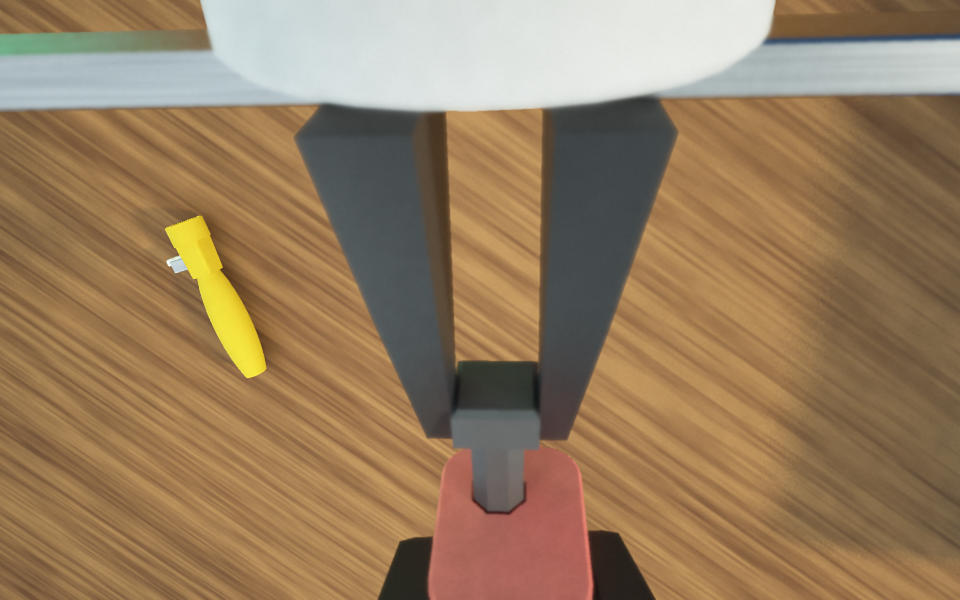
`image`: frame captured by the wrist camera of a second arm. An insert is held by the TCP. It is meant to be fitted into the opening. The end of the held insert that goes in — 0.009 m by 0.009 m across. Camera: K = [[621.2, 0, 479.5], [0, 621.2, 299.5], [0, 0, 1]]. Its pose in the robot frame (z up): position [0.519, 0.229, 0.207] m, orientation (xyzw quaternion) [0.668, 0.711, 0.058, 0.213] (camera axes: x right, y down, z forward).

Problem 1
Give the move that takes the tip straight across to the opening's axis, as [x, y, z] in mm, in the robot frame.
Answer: [0.0, 0.0, 0.0]

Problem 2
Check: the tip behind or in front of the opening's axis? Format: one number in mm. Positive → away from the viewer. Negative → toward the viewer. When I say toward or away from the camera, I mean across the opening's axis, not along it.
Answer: 0.0

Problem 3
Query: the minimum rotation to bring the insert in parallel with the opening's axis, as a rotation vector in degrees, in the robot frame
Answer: [0, 0, 0]

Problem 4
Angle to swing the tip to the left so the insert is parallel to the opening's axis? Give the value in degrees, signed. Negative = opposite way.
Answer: 0

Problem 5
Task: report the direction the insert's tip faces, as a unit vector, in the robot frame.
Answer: [0.98, 0.00, -0.22]
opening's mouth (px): [498, 491]
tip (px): [498, 490]
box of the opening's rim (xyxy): [472, 470, 525, 513]
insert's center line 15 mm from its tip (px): [497, 433]
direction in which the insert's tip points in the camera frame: [0.03, 0.82, 0.57]
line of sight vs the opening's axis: 38°

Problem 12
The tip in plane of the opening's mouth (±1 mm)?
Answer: yes
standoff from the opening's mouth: 0.1 mm
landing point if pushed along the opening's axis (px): [498, 491]
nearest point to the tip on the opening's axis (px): [498, 490]
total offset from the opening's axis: 0.0 mm
